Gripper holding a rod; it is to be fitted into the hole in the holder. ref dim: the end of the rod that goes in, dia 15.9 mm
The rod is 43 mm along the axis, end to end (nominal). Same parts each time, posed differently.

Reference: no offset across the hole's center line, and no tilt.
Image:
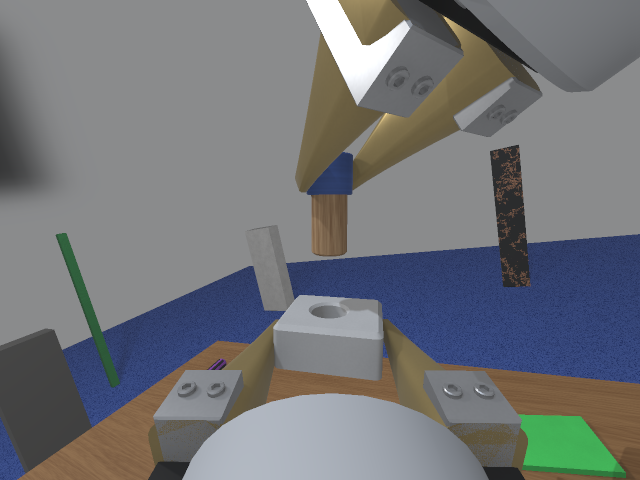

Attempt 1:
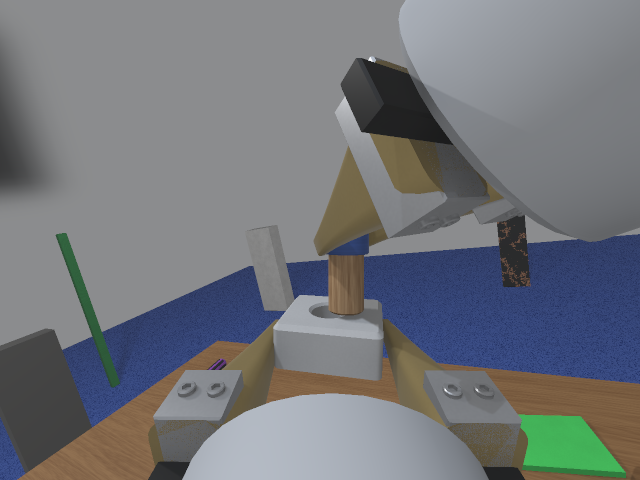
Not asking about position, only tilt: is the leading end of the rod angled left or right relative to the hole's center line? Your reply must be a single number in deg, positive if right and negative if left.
0

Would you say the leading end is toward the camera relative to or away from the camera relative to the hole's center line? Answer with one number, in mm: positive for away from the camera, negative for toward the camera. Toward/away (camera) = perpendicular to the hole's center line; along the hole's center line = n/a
-3.7

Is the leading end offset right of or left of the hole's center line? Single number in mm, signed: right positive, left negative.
+7.8
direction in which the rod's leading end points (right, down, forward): [0.00, 1.00, 0.04]
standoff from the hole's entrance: 1.1 mm

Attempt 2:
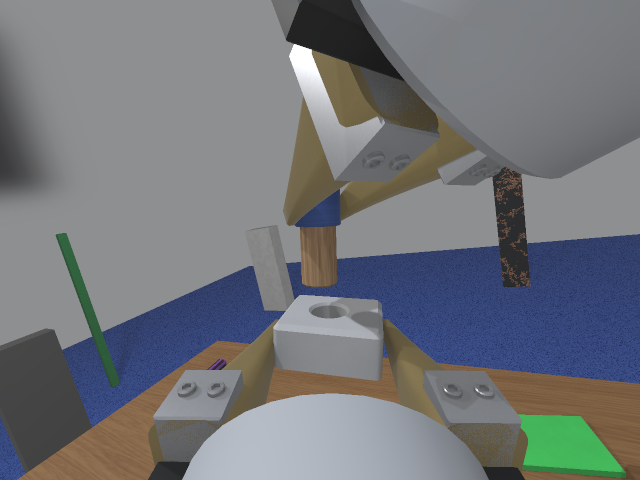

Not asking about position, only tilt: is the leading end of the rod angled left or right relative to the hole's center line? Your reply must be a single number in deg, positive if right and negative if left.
+2

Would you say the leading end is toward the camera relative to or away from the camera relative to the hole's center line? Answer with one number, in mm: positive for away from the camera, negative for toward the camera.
-3.1

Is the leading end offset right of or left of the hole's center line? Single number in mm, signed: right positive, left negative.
-4.3
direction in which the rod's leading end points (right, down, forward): [0.03, 0.99, 0.12]
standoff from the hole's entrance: 13.7 mm

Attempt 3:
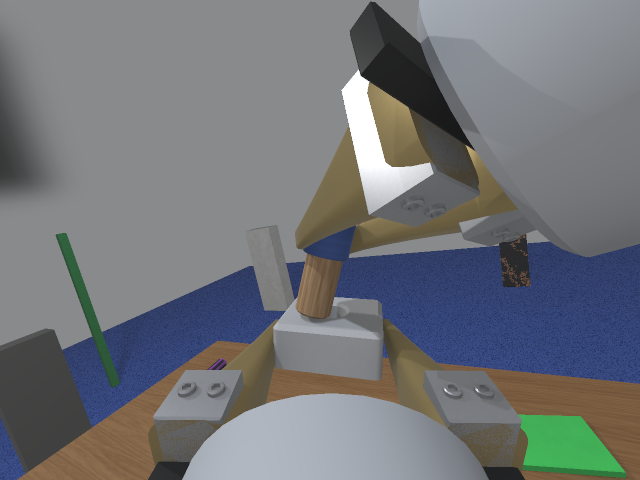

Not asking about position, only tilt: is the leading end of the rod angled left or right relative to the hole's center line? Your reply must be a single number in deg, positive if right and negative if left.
-13

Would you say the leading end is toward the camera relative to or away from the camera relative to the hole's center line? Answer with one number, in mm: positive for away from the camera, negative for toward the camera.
-7.0

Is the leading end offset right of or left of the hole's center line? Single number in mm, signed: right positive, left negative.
-7.6
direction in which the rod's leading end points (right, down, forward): [-0.22, 0.97, 0.10]
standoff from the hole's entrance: 1.8 mm

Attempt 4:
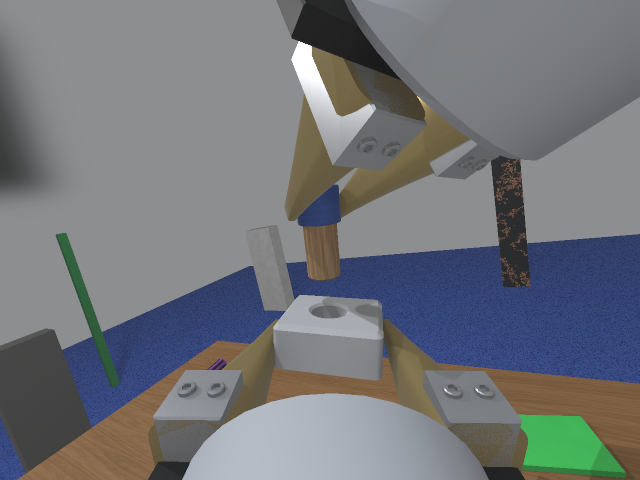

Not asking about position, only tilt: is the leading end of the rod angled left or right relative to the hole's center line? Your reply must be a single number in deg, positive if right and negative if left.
+5

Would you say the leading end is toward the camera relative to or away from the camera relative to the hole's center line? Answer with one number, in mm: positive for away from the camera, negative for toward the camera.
+7.0

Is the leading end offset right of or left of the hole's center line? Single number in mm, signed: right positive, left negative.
-2.2
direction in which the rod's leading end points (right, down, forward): [0.09, 0.97, 0.23]
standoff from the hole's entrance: 14.4 mm

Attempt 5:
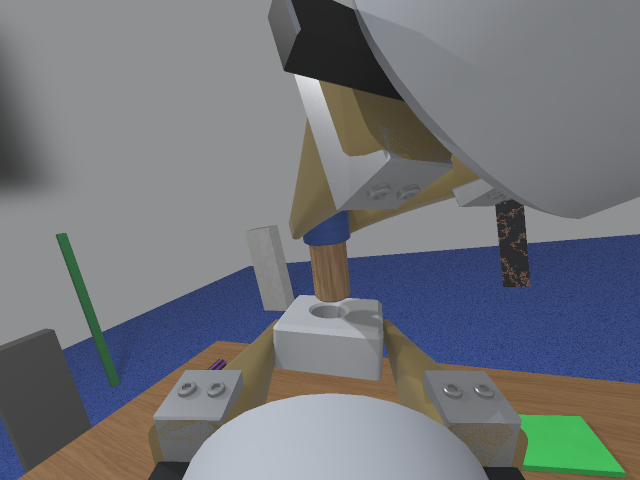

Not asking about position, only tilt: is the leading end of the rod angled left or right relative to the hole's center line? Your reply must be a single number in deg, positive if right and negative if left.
+6

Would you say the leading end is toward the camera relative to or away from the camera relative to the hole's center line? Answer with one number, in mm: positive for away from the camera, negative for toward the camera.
-3.4

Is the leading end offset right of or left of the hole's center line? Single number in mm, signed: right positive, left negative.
+1.8
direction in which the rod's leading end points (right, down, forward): [0.11, 0.96, 0.25]
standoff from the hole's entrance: 8.3 mm

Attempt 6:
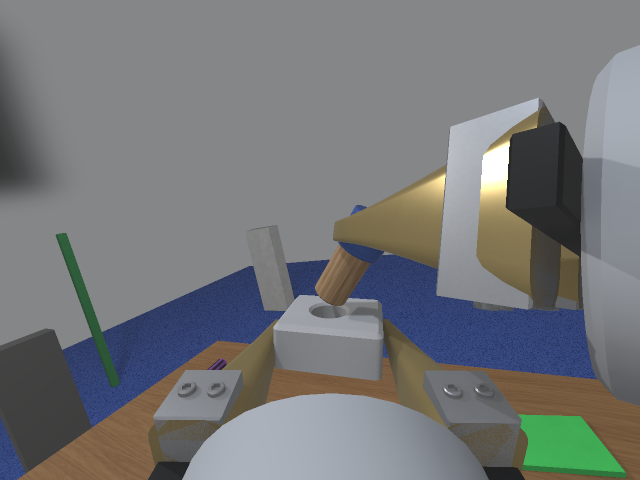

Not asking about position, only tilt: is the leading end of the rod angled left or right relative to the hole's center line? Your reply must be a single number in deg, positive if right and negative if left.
-27

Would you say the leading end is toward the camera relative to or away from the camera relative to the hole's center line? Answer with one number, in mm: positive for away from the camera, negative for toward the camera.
+0.1

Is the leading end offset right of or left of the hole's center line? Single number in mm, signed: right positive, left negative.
+0.1
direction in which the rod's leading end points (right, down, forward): [-0.45, 0.82, 0.36]
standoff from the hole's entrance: 7.0 mm

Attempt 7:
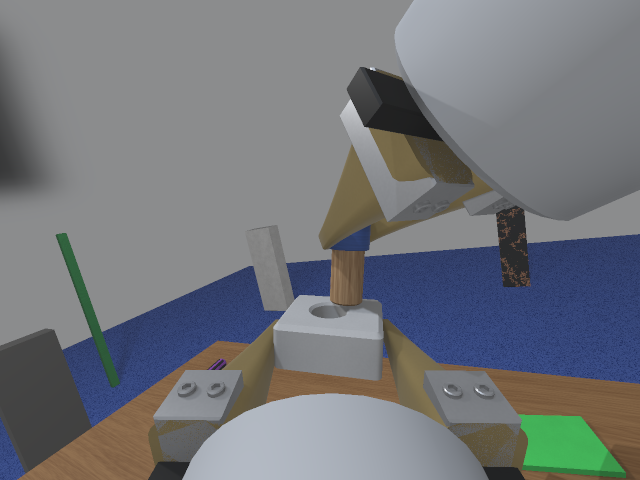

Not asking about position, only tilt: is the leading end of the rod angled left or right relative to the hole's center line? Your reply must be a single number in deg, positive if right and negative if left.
-2

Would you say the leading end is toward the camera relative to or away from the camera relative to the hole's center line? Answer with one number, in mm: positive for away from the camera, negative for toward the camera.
+7.0

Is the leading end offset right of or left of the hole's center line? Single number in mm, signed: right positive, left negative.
+8.0
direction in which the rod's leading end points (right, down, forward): [-0.04, 1.00, 0.07]
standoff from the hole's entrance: 1.3 mm
